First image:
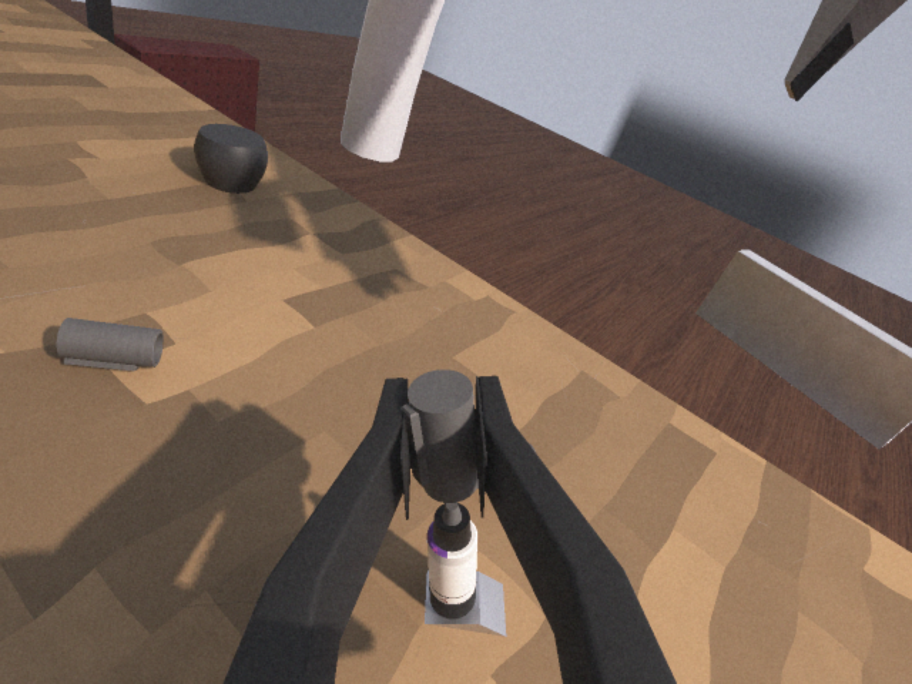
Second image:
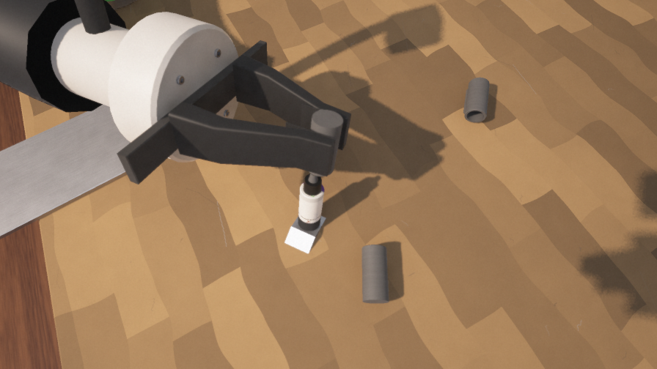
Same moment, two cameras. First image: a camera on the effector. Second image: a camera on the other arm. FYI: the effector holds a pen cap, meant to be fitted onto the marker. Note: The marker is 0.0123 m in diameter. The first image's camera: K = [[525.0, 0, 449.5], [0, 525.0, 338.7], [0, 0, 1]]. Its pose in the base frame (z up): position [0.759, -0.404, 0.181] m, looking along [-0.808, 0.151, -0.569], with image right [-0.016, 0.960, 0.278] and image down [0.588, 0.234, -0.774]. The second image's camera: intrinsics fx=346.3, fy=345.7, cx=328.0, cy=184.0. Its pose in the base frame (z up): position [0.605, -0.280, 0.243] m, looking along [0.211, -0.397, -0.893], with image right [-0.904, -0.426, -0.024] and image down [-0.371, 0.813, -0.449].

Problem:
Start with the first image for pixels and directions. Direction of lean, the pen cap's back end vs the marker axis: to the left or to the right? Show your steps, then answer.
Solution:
Leading end at (450, 480)
30 mm back along its center line: (442, 405)
If it were straight, that would be at (450, 405)
The difference has a component of 8.2 px to the left
At about 3.8 px/mm, that's 8.2 / 3.8 = 2.2 mm
Its back end leans asin(2.2 / 30) = 4° that way, so its leading end points to the right
So: left

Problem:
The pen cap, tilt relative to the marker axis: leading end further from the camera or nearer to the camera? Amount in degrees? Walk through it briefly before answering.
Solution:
If it were straight, the pen cap would be seen about 39° from end-on
It's seen about 39° from end-on
Its back end leans 39 - 39 = 0°
So: 0°
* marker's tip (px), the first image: (451, 505)
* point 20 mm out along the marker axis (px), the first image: (451, 460)
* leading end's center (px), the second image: (320, 167)
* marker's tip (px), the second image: (313, 173)
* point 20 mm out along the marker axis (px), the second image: (316, 149)
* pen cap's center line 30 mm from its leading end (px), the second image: (326, 126)
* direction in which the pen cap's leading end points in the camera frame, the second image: [-0.13, 0.71, 0.70]
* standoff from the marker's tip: 7.1 mm
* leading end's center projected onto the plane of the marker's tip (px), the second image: (319, 175)
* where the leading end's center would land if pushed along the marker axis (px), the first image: (451, 495)
